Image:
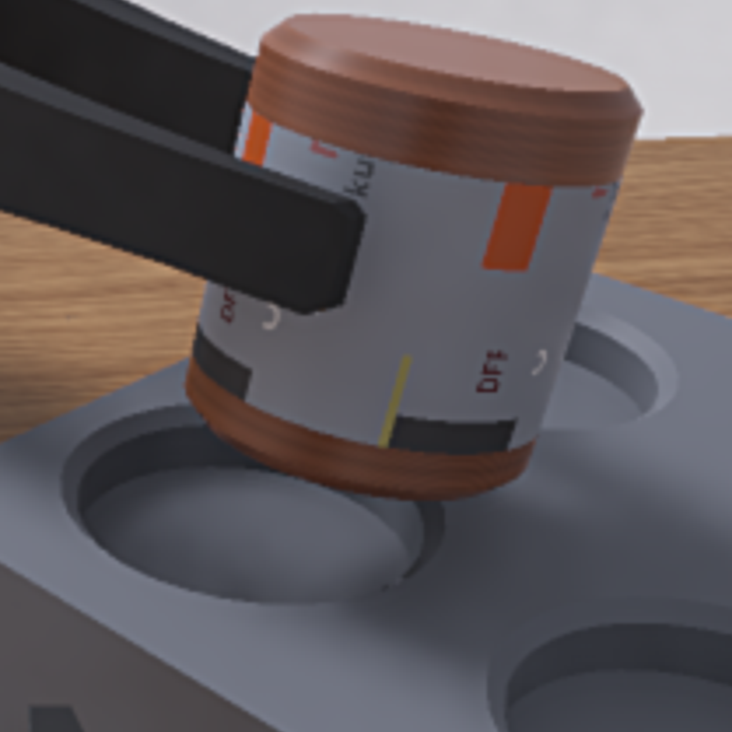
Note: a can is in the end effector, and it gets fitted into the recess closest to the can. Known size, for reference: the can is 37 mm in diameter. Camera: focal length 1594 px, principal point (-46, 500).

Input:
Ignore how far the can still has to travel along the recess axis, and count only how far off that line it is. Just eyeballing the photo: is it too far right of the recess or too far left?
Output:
It's too far right.
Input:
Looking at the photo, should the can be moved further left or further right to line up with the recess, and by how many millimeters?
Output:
Further left, 9.7 mm
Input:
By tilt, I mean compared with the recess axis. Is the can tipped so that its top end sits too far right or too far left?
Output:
right
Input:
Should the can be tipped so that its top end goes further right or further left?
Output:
left
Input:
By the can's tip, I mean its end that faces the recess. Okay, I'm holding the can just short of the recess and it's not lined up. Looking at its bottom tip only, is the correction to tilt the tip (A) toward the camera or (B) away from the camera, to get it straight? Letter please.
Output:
B
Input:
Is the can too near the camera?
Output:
Yes
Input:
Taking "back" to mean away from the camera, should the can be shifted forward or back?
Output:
back
